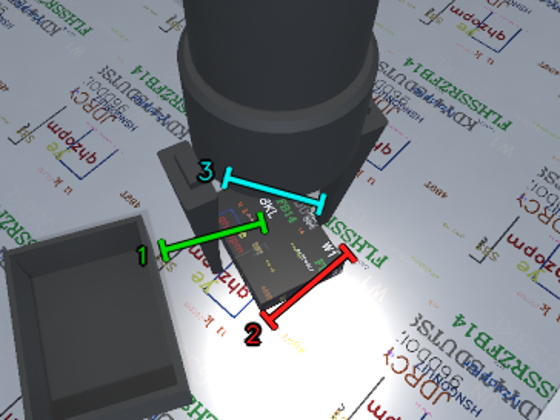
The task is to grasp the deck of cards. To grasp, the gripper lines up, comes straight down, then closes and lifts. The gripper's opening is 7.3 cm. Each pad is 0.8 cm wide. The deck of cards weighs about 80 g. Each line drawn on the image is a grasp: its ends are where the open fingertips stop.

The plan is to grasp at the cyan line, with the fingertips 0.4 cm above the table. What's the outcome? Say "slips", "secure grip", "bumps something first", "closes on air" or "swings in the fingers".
slips
